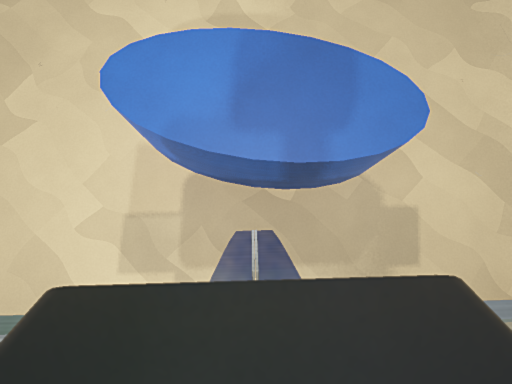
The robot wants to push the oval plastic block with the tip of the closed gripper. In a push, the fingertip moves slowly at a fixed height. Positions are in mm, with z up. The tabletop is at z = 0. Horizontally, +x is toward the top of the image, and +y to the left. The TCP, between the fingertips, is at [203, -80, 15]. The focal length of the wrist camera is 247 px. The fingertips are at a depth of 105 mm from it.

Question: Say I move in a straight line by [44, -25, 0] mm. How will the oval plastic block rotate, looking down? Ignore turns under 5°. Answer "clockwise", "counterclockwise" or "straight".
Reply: counterclockwise
